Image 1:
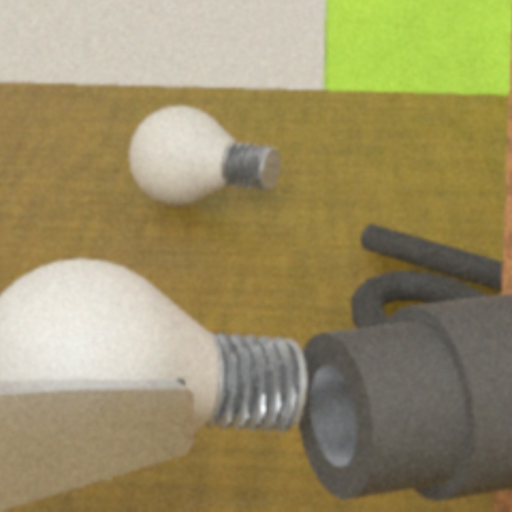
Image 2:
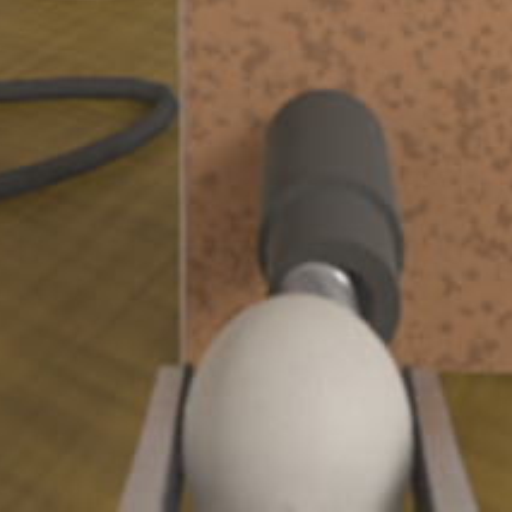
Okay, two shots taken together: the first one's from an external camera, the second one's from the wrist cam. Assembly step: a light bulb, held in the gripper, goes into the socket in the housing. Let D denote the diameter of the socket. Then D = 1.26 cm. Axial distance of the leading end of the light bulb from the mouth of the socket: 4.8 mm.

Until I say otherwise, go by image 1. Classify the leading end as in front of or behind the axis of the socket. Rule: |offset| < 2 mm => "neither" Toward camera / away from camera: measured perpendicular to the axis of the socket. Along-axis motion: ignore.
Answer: neither
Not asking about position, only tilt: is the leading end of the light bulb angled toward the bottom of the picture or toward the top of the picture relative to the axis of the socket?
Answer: down
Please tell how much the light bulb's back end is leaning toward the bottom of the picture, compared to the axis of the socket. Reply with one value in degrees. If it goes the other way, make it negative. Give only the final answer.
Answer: -11
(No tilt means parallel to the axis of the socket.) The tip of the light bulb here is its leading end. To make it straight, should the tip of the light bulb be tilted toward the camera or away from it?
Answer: The tip should be tilted 2° away from the camera.
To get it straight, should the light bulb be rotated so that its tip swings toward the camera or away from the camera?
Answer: Away from the camera
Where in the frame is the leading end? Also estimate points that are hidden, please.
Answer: [289, 385]
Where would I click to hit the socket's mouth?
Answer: [332, 415]
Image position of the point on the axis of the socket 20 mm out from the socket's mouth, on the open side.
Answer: [188, 436]
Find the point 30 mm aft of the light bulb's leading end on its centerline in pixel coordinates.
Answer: [63, 368]
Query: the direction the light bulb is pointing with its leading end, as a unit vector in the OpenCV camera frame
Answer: [0.95, 0.12, 0.29]
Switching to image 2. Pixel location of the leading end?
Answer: [317, 304]
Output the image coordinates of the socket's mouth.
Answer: [333, 305]
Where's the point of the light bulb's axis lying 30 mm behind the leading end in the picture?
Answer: [295, 447]
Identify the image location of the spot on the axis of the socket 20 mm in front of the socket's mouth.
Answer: [339, 416]
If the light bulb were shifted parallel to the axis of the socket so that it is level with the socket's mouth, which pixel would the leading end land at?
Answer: [316, 281]
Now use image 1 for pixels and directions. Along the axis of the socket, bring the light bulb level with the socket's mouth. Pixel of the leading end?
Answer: [323, 380]
